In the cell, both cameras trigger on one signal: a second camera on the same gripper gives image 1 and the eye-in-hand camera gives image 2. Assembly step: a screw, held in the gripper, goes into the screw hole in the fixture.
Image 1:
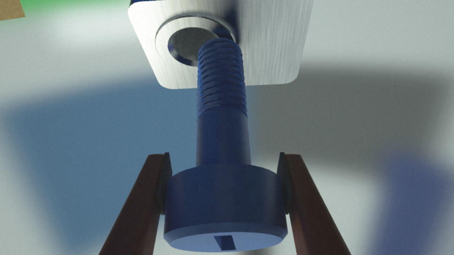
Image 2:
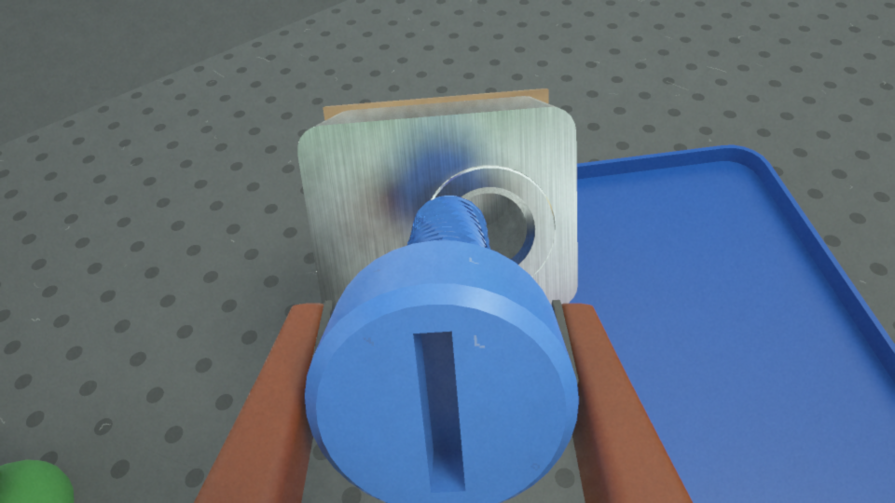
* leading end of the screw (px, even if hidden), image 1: (220, 53)
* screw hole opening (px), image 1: (195, 48)
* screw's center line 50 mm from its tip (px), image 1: (223, 155)
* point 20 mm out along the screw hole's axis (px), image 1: (193, 85)
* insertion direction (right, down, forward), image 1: [-0.01, -0.88, 0.47]
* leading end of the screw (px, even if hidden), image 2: (449, 230)
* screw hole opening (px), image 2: (489, 232)
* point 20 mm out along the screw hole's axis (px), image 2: (496, 256)
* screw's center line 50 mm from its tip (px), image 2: (445, 316)
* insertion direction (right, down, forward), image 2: [-0.01, -0.31, 0.95]
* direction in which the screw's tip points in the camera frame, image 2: [0.02, -0.35, 0.94]
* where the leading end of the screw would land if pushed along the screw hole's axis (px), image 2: (449, 228)
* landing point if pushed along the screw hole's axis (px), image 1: (220, 50)
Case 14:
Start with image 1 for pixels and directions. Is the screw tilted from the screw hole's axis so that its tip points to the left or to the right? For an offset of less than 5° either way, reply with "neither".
neither
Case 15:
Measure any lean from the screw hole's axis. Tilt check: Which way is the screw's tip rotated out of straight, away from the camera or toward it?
The tip is rotated 3° away from the camera.
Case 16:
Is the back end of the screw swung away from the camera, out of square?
No
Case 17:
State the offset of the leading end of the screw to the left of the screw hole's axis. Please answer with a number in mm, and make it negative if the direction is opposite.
-11
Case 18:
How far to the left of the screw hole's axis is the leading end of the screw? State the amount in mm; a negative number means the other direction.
-11
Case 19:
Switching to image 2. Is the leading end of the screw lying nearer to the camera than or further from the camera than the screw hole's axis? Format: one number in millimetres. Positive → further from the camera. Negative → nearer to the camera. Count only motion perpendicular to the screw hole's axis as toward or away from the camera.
-3
